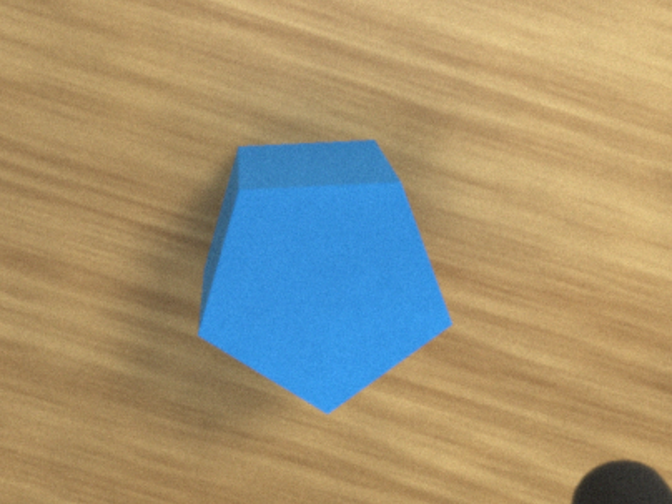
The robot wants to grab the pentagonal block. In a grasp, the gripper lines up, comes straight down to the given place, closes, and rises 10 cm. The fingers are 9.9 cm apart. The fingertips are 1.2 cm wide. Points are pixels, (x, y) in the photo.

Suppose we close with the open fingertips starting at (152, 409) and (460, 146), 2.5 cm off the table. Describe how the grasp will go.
It's held firmly, and lifts cleanly.
